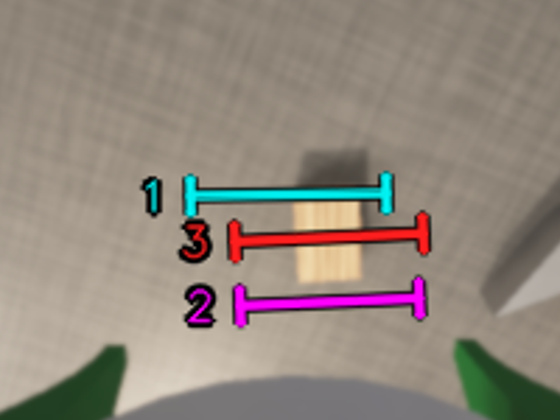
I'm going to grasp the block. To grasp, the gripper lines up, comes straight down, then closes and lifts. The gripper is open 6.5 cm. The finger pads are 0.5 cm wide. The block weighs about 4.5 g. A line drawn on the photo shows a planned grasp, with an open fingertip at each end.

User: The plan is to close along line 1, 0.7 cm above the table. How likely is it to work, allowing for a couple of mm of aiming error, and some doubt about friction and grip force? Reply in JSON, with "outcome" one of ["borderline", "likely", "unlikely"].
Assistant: {"outcome": "unlikely"}
